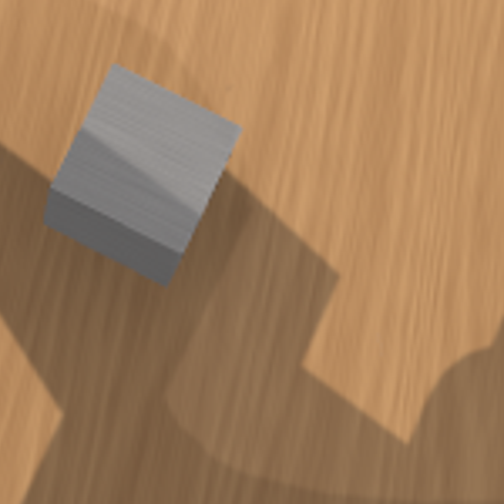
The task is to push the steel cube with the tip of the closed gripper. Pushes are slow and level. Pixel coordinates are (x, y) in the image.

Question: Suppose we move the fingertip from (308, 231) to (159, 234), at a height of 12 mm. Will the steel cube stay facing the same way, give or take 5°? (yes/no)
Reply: no
